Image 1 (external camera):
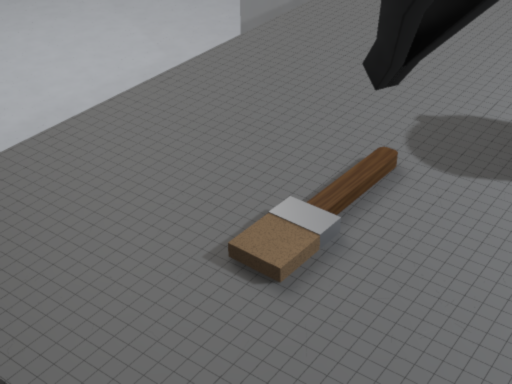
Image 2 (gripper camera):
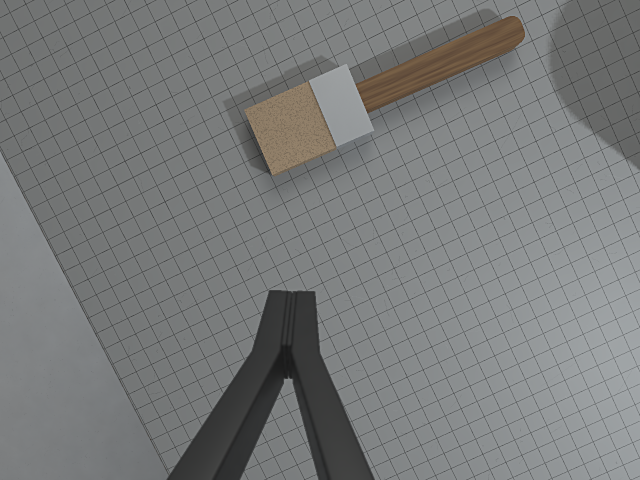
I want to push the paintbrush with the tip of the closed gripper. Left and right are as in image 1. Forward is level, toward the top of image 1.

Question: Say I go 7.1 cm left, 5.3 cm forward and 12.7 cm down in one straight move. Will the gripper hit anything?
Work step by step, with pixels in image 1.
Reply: Path of the gripper's tip: (380, 74) to (242, 223)
Height above the table: 16.2 cm to 3.6 cm
Nothing is in the way.
Answer: No
